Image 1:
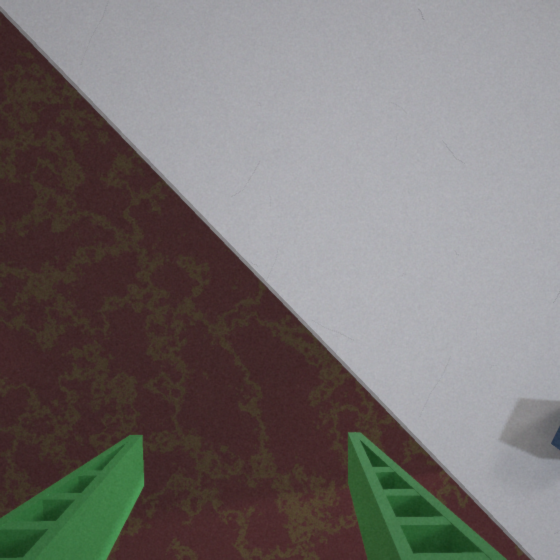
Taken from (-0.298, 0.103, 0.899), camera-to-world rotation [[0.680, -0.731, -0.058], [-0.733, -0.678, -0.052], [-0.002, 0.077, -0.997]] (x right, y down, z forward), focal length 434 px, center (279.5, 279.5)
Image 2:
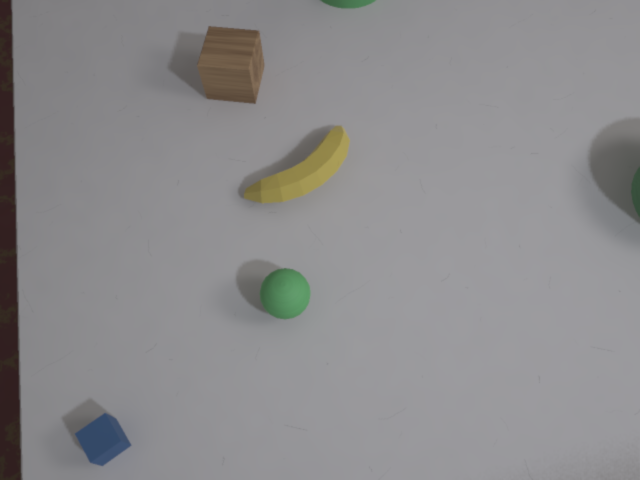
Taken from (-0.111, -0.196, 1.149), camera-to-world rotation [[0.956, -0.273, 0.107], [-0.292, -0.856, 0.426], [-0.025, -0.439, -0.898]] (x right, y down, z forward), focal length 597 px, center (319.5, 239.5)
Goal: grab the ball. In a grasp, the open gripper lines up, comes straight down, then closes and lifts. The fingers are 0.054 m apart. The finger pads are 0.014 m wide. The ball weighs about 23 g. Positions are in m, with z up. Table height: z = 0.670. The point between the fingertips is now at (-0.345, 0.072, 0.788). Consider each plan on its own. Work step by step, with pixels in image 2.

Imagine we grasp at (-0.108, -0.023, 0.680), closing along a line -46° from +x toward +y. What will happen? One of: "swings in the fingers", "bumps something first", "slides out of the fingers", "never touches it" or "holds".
Open fingertips: (249, 294) and (304, 323)
Their height above the table: 0.010 m
Way in: clear.
The fingers overlap it by 0.030 m from their tips.
Width at the pads: 0.040 m
Once gripped, the pads press on it about 20° from head-on.
Weight: about 23 g
Center of mass: (285, 293), 0.012 m horizontally from the middle of where it's gripped
The pads can hold that.
Answer: holds

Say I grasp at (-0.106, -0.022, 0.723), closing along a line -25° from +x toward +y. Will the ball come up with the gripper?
Open fingertips: (239, 283) and (308, 292)
Their height above the table: 0.053 m
Way in: clear.
Between the pads: nothing. They close 0.011 m short of it.
Answer: No.

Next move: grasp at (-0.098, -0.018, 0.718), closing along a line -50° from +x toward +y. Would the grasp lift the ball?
Open fingertips: (255, 266) and (312, 300)
Their height above the table: 0.048 m
Way in: clear.
Between the pads: nothing. They close 0.007 m short of it.
Answer: No

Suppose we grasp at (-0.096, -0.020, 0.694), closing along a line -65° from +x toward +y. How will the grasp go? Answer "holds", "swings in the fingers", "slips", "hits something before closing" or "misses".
Open fingertips: (266, 272) and (310, 318)
Their height above the table: 0.024 m
Way in: clear.
The fingers overlap it by 0.017 m from their tips.
Width at the pads: 0.040 m
Once gripped, the pads press on it about 10° from head-on.
Weight: about 23 g
Center of mass: (285, 293), 0.001 m horizontally from the middle of where it's gripped
The pads can hold that.
Answer: holds

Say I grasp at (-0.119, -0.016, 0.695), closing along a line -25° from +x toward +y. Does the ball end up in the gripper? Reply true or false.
Open fingertips: (227, 294) and (292, 302)
Their height above the table: 0.025 m
Way in: a finger hits the ball at (292, 288).
Answer: false
